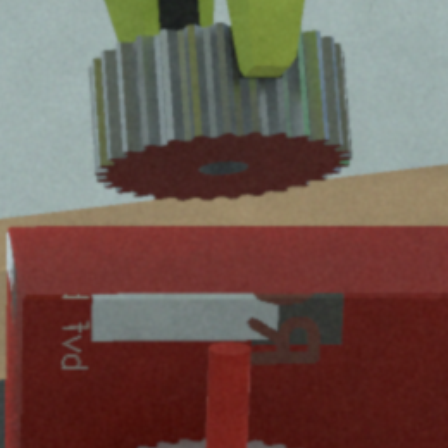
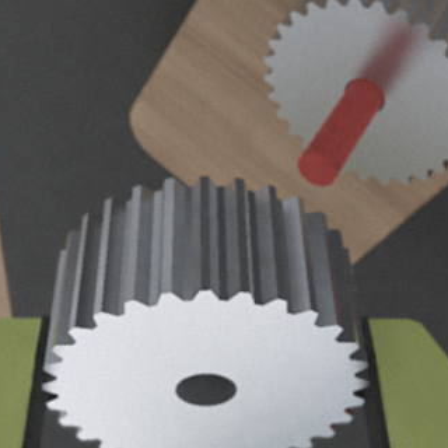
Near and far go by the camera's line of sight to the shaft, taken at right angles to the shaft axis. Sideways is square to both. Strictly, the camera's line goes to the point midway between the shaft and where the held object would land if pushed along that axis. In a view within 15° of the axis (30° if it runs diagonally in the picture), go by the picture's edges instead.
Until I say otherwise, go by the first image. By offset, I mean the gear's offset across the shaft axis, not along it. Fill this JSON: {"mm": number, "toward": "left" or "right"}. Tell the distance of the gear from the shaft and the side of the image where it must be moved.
{"mm": 1.6, "toward": "right"}

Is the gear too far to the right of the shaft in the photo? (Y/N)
N

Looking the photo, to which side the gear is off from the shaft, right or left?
Left

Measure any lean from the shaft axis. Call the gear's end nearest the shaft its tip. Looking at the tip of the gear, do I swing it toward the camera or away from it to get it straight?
Away

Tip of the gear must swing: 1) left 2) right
1

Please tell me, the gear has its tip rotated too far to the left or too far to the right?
Too far to the right.

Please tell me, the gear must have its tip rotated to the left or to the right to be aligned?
To the left.

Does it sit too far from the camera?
No.

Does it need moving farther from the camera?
Yes.

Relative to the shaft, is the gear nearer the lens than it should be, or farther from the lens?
Nearer
